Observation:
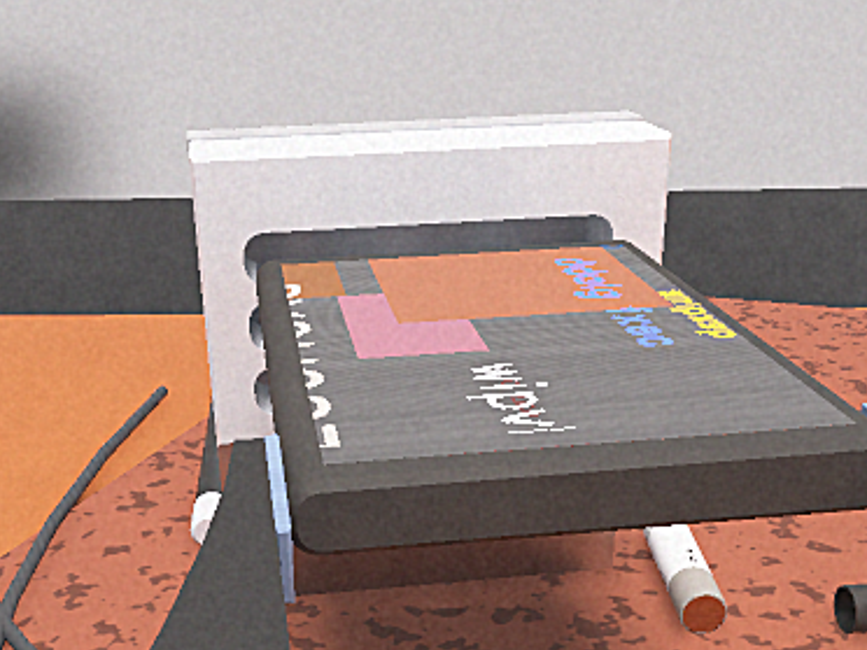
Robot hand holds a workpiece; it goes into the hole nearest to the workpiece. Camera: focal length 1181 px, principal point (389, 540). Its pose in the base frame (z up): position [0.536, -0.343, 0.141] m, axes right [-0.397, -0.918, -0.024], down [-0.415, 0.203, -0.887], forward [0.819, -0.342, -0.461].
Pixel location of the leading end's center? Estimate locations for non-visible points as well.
(449, 273)
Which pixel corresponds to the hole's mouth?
(431, 250)
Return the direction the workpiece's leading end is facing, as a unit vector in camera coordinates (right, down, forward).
[-0.13, -0.45, 0.88]
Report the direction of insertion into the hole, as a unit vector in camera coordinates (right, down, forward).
[-0.13, -0.45, 0.88]
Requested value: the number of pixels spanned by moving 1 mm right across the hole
5.1
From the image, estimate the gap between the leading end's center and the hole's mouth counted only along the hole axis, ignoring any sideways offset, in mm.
12
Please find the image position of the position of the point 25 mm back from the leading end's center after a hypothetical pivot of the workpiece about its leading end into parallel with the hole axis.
(476, 311)
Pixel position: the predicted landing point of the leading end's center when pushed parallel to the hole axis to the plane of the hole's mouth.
(438, 257)
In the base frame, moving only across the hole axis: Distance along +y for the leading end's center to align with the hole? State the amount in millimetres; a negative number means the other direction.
1
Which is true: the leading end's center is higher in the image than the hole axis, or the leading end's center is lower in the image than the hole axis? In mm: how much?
1 mm lower
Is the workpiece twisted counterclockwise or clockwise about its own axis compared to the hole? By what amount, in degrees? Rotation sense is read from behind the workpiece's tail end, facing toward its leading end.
0 degrees
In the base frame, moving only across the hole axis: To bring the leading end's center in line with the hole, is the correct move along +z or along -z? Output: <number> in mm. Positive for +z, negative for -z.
1
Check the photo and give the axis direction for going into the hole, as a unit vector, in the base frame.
[0.96, -0.27, 0.00]
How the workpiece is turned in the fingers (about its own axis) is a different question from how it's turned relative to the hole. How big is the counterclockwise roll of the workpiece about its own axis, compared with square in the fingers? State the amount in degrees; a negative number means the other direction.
1
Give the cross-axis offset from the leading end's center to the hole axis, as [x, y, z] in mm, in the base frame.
[0.3, 1.2, 1.4]
